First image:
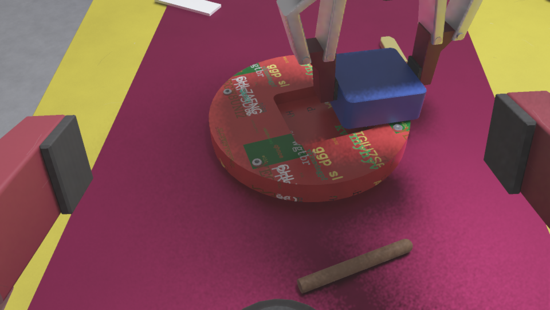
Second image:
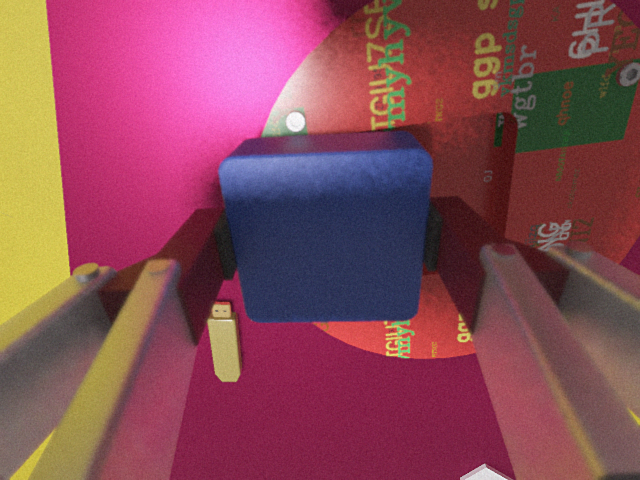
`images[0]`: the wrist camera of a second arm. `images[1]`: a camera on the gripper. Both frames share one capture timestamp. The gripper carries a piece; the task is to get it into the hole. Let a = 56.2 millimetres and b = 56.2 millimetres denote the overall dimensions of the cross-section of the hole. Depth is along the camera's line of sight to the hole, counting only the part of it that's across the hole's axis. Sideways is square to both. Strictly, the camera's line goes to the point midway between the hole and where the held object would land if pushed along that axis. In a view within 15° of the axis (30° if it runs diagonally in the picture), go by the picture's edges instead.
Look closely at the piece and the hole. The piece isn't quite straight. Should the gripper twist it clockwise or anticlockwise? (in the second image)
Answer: anticlockwise

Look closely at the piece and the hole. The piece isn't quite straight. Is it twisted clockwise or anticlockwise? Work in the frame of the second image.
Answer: clockwise

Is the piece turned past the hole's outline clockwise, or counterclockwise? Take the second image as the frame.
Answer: clockwise

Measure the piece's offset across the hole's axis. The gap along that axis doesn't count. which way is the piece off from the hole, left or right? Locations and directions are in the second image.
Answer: left

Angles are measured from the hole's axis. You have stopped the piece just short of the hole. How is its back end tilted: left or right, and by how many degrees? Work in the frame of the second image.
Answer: Left, 2°

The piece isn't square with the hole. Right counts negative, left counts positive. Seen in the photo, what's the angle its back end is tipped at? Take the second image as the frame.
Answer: 2°
